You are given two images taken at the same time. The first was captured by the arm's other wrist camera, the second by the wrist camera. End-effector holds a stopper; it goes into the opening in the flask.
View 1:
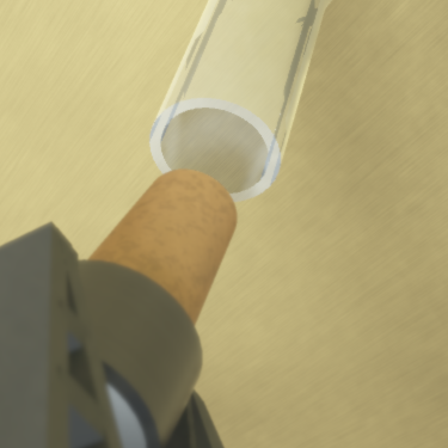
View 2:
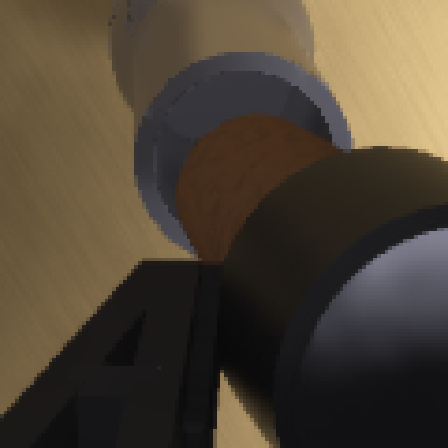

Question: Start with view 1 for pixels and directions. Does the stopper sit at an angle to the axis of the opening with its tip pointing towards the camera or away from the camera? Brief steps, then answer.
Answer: If it were straight, the stopper would be seen about 45° from end-on
It's seen about 36° from end-on
Its back end leans 45 - 36 = 9° towards the camera, so its tip points away from the camera
So: Away
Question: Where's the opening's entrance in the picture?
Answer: x=213, y=152
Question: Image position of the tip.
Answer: x=191, y=211
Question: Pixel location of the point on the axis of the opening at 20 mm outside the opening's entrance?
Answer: x=177, y=253
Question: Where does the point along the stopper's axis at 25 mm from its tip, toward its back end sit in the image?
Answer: x=119, y=326
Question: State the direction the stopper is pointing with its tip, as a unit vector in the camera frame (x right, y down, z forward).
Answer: [0.39, -0.50, 0.77]
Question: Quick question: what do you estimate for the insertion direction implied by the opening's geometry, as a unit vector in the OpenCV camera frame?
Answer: [0.31, -0.66, 0.68]
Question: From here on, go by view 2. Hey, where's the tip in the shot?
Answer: x=254, y=192
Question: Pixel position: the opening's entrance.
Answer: x=244, y=160
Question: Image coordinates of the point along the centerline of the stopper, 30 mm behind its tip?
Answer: x=386, y=319
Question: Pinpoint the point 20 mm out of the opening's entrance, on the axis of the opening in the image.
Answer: x=261, y=222
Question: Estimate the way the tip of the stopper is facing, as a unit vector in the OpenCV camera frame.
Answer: [-0.29, -0.27, 0.92]
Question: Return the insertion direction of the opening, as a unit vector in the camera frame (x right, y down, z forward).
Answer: [-0.09, -0.25, 0.96]
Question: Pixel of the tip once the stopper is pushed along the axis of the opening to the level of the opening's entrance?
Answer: x=244, y=158
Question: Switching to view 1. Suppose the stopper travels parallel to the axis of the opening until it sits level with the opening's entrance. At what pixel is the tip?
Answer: x=212, y=152
